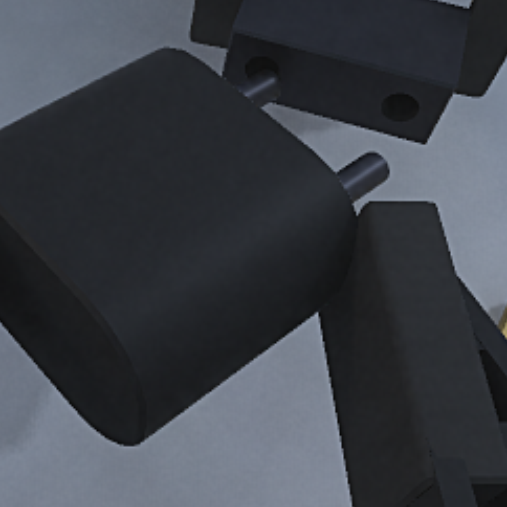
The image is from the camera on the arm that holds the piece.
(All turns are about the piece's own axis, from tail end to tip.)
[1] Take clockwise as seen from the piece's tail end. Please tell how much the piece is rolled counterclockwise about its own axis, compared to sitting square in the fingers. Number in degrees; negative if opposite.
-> -2
